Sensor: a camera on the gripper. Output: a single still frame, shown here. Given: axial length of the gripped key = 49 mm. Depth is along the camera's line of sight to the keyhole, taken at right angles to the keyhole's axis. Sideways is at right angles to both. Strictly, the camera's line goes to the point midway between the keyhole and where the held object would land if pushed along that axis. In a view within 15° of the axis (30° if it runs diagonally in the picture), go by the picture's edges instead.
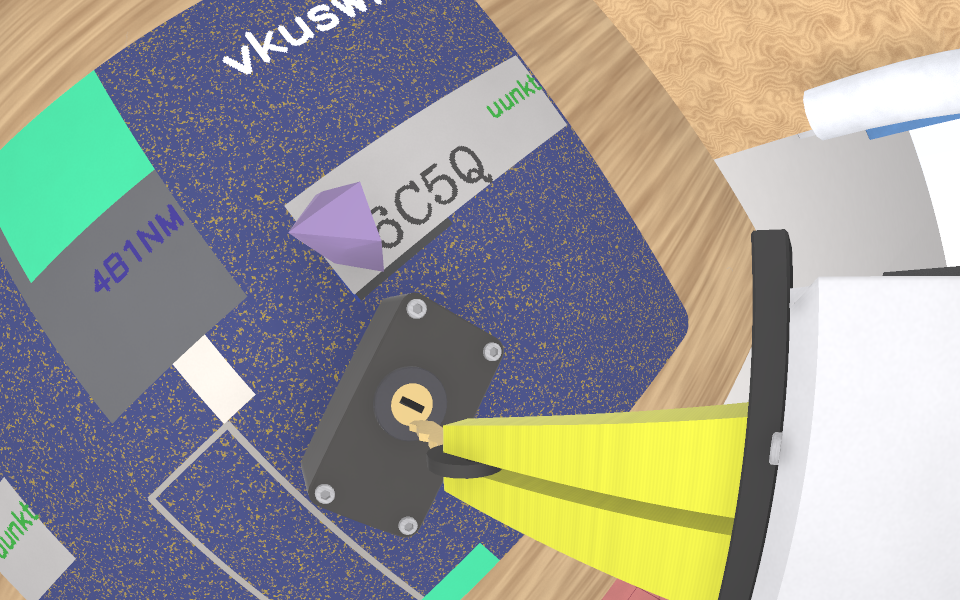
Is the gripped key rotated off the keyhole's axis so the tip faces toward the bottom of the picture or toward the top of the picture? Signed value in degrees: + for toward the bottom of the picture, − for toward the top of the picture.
-2
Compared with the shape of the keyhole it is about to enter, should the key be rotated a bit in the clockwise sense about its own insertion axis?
Yes
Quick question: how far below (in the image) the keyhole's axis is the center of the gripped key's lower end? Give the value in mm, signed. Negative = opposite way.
4.4
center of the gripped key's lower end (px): (417, 423)
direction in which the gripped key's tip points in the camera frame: [-0.41, 0.01, 0.91]
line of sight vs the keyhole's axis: 20°
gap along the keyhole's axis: 6.9 mm
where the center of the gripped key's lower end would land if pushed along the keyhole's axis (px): (411, 419)
